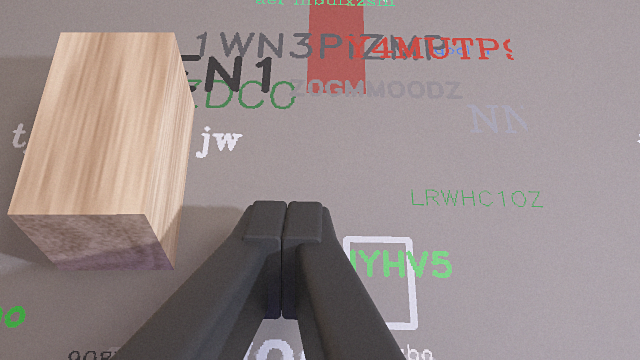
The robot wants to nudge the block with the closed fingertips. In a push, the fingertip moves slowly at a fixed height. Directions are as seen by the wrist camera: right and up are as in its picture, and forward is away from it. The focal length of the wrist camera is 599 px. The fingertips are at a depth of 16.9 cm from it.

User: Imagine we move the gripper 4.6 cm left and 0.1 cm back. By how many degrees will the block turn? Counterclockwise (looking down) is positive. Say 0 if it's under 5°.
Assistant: -32
